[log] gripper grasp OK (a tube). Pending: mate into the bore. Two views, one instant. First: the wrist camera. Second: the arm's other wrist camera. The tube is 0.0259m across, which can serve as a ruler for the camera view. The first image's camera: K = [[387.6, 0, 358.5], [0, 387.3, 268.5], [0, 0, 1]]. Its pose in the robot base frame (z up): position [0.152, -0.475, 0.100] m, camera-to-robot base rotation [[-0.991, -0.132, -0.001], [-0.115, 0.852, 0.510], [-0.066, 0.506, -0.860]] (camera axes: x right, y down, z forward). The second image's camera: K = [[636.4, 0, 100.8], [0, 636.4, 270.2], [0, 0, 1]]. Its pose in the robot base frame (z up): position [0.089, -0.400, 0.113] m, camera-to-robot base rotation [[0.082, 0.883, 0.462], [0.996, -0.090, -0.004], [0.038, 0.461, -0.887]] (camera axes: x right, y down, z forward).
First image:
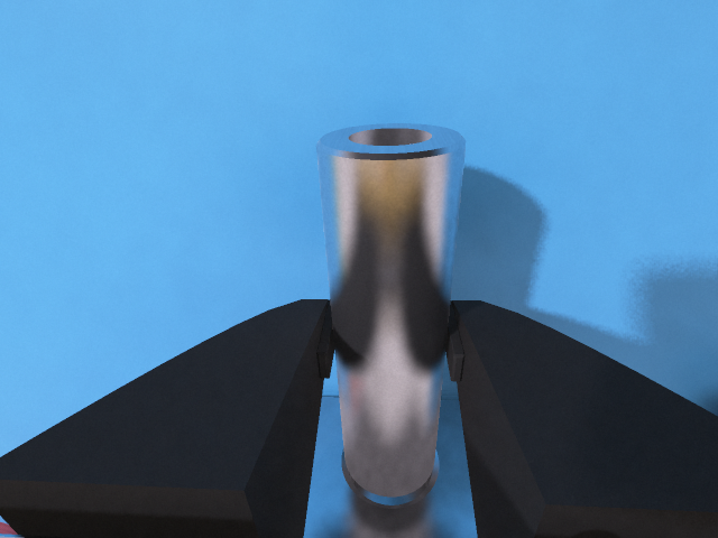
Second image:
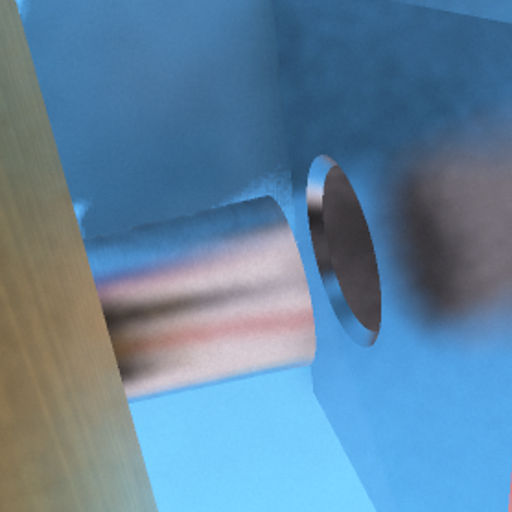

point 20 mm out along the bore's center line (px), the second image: (212, 280)
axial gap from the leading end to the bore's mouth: 10 mm
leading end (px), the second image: (285, 279)
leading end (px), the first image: (389, 451)
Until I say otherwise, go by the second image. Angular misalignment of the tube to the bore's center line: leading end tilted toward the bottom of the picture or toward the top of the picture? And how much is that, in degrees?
0°
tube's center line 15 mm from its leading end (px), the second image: (187, 301)
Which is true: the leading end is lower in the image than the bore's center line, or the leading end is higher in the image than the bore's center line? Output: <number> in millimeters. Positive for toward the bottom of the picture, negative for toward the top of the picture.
2
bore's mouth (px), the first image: (389, 458)
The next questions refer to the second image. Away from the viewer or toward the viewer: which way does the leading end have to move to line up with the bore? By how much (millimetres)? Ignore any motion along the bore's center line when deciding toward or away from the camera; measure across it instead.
4 mm away
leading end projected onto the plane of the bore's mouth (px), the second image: (350, 265)
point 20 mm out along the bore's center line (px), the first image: (389, 415)
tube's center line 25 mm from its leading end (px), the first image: (389, 390)
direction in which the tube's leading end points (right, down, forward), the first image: [0.04, 0.86, 0.50]
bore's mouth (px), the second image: (339, 251)
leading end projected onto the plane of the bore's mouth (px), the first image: (389, 471)
